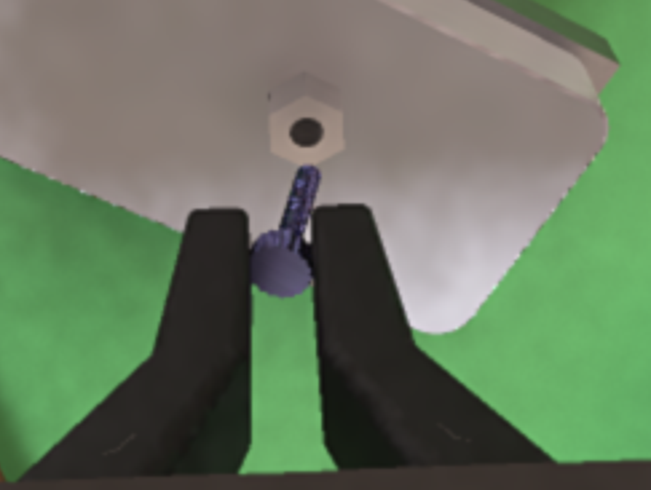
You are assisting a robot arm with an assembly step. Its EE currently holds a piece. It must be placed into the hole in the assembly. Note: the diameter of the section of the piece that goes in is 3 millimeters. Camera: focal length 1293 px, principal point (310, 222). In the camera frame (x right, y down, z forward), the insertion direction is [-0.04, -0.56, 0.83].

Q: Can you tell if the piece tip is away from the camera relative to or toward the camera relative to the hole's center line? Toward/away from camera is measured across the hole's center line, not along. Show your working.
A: Tip at (309, 173), hole at (306, 132)
Gap along the axis ≈ 8.1 mm
Pushed straight in, it lands at (306, 138)
Its miss has a component of 5.7 px away from the camera
Scale that way ≈ 7.13 px/mm
Offset = 5.7 / 7.13 = 0.8 mm
Final answer: away

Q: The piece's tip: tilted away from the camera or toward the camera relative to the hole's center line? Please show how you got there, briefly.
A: Tip at (309, 173)
10 mm back along its center line: (292, 226)
If it were straight, that would be at (312, 222)
The difference has a component of 4.5 px away from the camera
At about 7.5 px/mm, that's 4.5 / 7.5 = 0.6 mm
Its tail end leans asin(0.6 / 10) = 3° that way, so its tip points toward the camera
Final answer: toward

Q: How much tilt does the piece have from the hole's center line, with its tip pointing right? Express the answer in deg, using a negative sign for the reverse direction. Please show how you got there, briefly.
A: Tip at (309, 173)
10 mm back along its center line: (292, 226)
If it were straight, that would be at (312, 222)
The difference has a component of 20.1 px left
At about 9.09 px/mm, that's 20.1 / 9.09 = 2.2 mm
Its tail end leans asin(2.2 / 10) = 13° that way, so its tip points right
Final answer: +13

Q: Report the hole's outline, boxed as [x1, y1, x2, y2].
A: [289, 117, 323, 147]

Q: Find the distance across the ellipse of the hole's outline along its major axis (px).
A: 35 px

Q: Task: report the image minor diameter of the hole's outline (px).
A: 30 px

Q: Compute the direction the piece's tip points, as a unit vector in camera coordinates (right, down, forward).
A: [0.18, -0.61, 0.77]

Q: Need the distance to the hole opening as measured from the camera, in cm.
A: 15.7 cm
